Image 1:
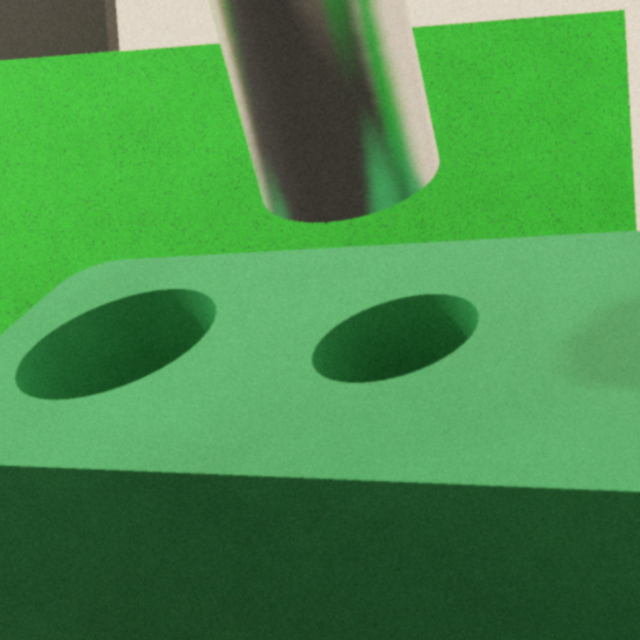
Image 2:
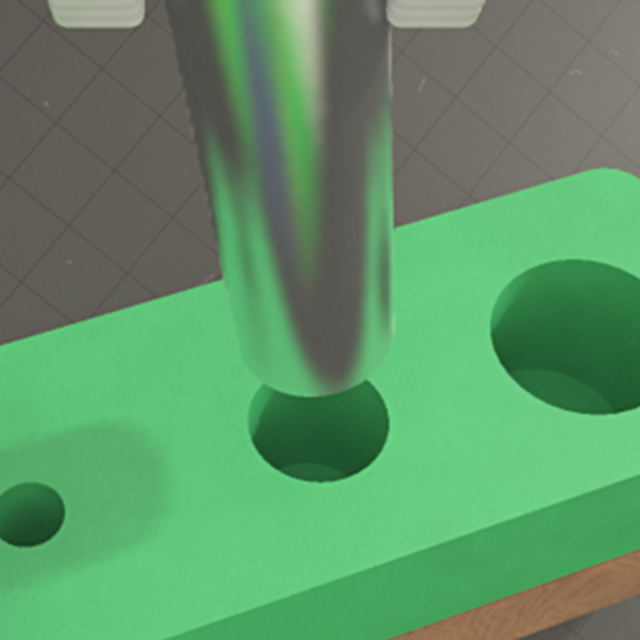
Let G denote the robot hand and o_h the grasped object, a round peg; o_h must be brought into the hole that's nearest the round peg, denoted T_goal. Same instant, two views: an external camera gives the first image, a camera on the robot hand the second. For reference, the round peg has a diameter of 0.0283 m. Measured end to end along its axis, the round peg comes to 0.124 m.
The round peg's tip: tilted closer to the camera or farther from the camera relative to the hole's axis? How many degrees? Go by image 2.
farther, 1°
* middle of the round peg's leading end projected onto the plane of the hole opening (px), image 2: (307, 419)
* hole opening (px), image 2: (318, 420)
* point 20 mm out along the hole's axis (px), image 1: (359, 230)
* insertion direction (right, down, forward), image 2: [0.00, 0.46, 0.89]
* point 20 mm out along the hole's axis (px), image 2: (324, 363)
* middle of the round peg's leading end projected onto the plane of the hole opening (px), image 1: (402, 339)
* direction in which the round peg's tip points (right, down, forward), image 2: [0.12, 0.45, 0.88]
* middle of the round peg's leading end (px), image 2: (315, 329)
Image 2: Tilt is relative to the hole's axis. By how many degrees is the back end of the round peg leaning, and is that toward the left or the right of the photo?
7°, toward the left.
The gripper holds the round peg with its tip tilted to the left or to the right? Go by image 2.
The tip is tilted to the right.
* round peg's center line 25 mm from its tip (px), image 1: (314, 30)
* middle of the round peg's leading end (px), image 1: (349, 177)
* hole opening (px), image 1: (394, 336)
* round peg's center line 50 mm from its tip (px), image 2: (291, 117)
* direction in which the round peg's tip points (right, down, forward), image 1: [0.25, 0.83, 0.50]
